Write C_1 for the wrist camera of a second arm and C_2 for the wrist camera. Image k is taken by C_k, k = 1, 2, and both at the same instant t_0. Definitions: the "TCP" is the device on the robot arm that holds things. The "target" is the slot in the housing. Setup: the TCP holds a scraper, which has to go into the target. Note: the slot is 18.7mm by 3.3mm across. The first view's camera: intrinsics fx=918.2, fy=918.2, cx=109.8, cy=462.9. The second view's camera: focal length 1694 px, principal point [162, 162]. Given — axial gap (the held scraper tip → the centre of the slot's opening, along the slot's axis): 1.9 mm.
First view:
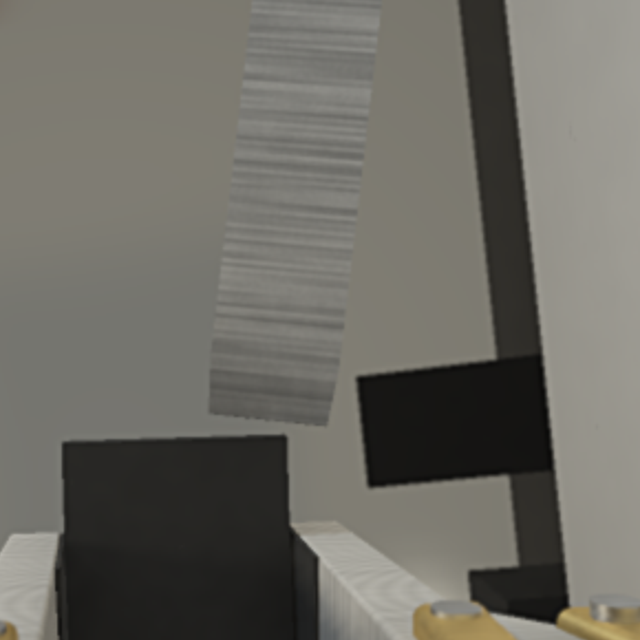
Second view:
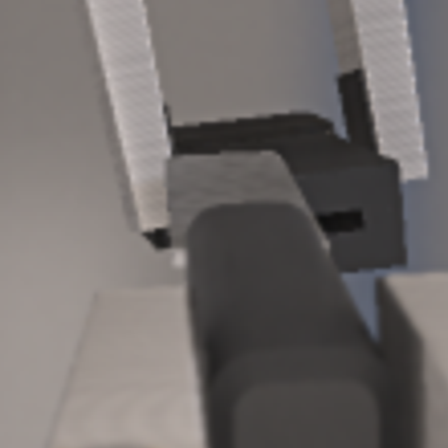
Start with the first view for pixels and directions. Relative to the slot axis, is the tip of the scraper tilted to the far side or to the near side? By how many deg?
near side, 1 deg
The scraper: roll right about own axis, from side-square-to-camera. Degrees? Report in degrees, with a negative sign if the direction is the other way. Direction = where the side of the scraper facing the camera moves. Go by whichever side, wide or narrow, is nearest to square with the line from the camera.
3
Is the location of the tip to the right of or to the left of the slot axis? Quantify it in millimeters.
right, 13.5 mm
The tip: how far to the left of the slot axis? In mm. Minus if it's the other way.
-13.5
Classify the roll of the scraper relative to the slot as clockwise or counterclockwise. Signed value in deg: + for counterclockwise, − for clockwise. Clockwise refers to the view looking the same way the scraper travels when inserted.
-2
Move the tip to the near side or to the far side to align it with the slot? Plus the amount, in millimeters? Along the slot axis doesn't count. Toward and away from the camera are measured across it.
far side, 12.0 mm
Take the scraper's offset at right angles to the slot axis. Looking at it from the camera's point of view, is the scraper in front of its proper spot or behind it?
front
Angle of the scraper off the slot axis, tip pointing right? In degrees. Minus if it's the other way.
-8
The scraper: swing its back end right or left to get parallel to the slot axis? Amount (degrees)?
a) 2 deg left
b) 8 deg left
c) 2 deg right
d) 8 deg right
b
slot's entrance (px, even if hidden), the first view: [173, 438]
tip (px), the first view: [267, 419]
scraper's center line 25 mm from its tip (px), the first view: [288, 238]
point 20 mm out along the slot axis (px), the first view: [169, 306]
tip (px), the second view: [220, 156]
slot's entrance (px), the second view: [305, 226]
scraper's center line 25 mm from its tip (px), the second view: [228, 184]
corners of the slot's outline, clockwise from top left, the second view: [246, 223], [362, 209], [364, 229], [247, 244]
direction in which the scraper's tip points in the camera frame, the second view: [-0.01, -0.15, 0.99]
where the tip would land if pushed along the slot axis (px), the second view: [217, 155]
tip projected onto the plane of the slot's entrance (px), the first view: [267, 433]
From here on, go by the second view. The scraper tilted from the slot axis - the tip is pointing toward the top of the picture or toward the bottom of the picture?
up
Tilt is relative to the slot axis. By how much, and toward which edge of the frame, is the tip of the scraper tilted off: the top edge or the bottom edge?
2° toward the top edge
